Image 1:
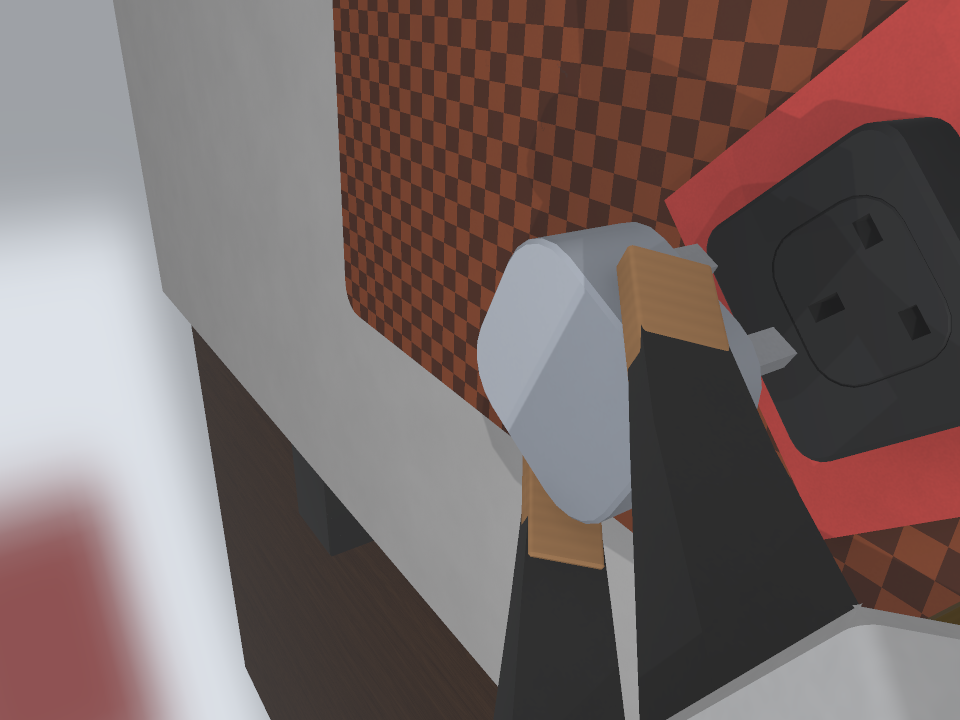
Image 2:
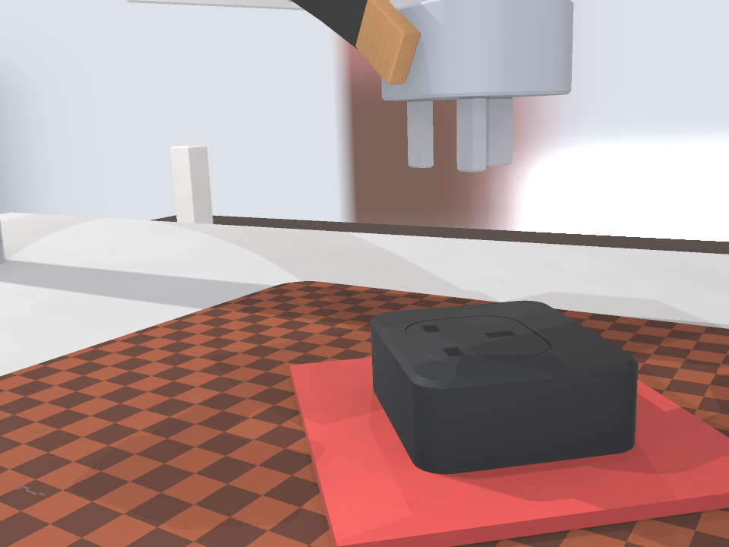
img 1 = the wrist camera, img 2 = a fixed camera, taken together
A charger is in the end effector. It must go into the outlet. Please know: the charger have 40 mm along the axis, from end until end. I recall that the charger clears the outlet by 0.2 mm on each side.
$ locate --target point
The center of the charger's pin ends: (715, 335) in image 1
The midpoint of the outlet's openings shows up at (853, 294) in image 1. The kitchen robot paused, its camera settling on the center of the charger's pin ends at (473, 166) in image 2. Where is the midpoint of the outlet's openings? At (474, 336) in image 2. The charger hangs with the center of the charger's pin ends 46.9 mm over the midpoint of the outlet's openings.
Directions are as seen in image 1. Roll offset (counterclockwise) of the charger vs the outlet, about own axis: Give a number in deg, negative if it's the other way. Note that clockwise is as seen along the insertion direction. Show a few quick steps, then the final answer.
Across its leading end, its midline runs from (671, 285) to (762, 391)
Matched to the outlet, that would run from (685, 271) to (745, 403)
So it's rolled about 20° counterclockwise
=> +20
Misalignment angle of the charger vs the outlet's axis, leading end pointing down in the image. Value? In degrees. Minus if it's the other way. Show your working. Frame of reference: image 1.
Leading end at (715, 335)
30 mm back along its center line: (599, 371)
If it were straight, that would be at (599, 370)
The difference has a component of 0.8 px down in the image
At about 5.75 px/mm, that's 0.8 / 5.75 = 0.1 mm
Its back end leans asin(0.1 / 30) = 0° that way
=> 0
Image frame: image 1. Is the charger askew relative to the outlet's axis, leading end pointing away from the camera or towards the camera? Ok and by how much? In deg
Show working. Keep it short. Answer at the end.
If it were straight, the charger would be seen about 42° from end-on
It's seen about 42° from end-on
Its back end leans 42 - 42 = 0°
=> 0°
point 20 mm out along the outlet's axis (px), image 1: (799, 310)
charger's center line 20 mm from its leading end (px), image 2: (473, 89)
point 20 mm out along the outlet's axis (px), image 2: (474, 266)
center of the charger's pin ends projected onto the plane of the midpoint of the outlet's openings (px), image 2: (474, 336)
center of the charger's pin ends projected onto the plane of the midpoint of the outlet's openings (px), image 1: (853, 294)
